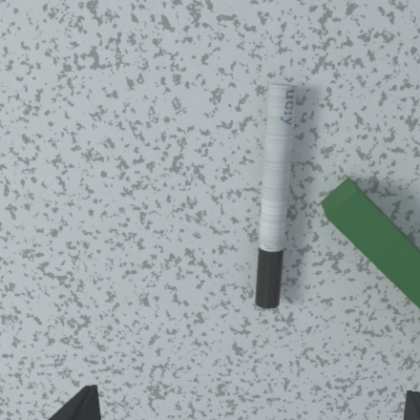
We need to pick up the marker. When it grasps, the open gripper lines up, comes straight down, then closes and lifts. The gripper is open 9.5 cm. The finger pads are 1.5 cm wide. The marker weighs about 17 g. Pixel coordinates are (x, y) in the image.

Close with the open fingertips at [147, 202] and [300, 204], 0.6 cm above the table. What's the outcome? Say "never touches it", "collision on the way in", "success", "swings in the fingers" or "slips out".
success
